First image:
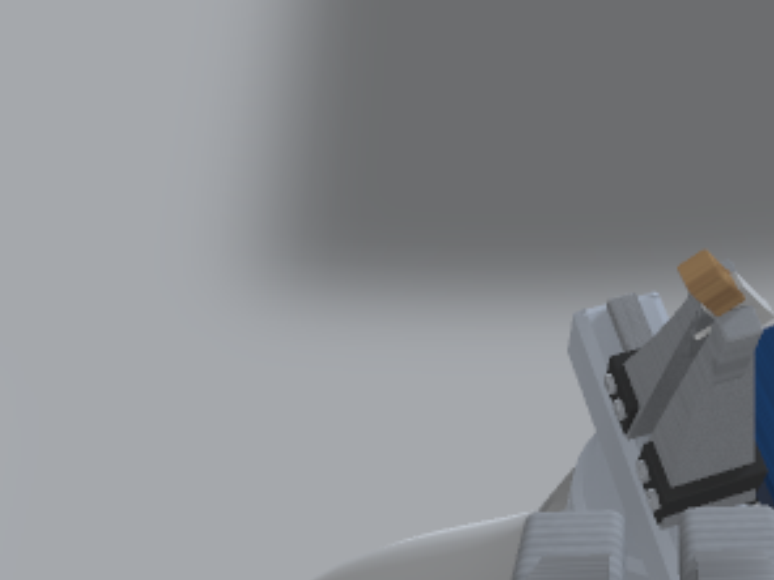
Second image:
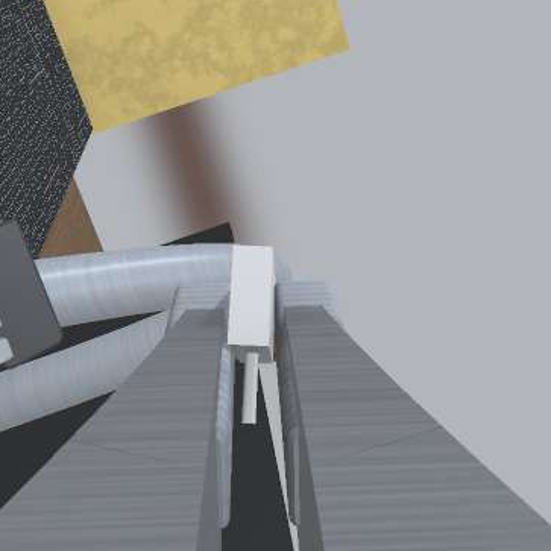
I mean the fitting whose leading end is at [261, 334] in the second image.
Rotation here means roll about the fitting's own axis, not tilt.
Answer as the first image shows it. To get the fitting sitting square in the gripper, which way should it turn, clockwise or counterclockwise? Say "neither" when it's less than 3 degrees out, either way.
Clockwise

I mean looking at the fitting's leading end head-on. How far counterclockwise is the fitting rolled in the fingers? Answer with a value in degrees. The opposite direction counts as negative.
4

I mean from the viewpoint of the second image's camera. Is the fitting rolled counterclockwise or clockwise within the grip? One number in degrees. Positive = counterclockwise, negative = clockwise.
-4
